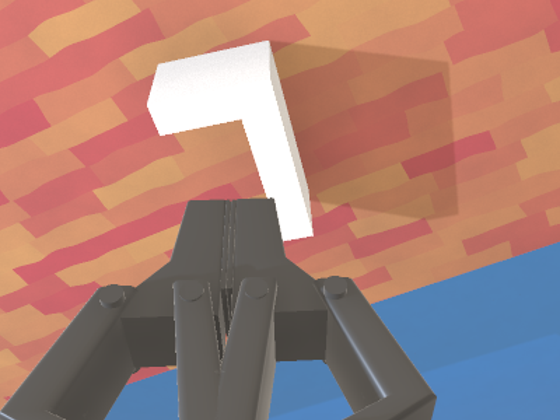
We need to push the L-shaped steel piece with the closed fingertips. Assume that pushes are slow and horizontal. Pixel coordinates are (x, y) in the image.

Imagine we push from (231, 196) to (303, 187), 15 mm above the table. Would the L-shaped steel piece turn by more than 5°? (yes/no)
yes
